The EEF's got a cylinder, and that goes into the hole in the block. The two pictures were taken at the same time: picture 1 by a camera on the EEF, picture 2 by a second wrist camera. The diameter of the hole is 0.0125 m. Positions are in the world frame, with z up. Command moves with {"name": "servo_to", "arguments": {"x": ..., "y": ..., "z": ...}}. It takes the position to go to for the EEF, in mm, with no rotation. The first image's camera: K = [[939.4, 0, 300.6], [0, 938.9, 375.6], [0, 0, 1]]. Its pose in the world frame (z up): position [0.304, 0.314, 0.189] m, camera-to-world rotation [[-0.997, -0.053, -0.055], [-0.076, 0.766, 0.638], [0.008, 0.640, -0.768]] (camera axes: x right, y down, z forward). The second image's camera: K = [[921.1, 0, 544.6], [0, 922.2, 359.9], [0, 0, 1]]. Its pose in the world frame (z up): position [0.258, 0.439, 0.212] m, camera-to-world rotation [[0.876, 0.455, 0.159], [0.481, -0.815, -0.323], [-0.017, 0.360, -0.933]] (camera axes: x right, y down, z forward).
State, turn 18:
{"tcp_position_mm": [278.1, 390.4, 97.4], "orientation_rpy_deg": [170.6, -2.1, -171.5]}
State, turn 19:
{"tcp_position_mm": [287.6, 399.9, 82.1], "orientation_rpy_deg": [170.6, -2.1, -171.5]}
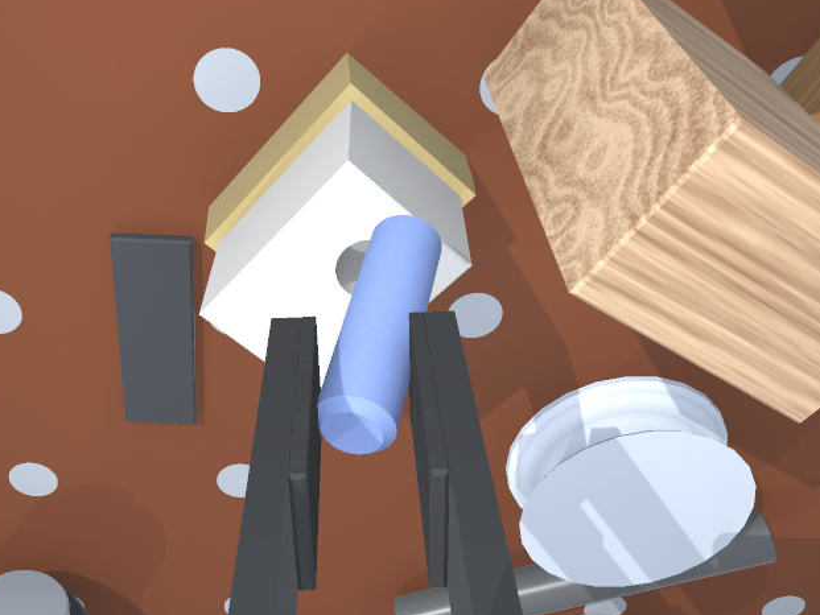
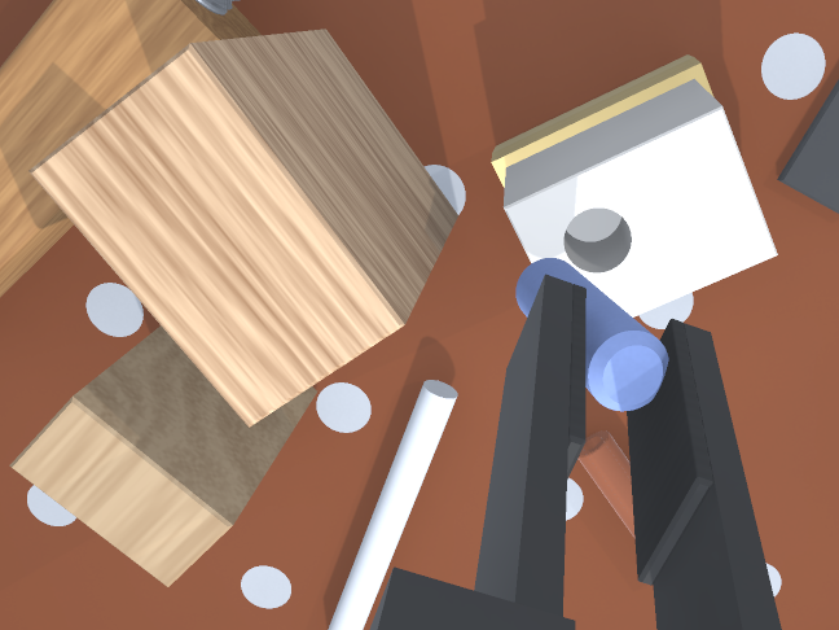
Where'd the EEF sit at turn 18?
[278.1, 390.4, 97.4]
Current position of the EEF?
[287.6, 399.9, 82.1]
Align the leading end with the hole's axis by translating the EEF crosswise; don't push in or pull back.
{"name": "servo_to", "arguments": {"x": 292.8, "y": 410.4, "z": 82.3}}
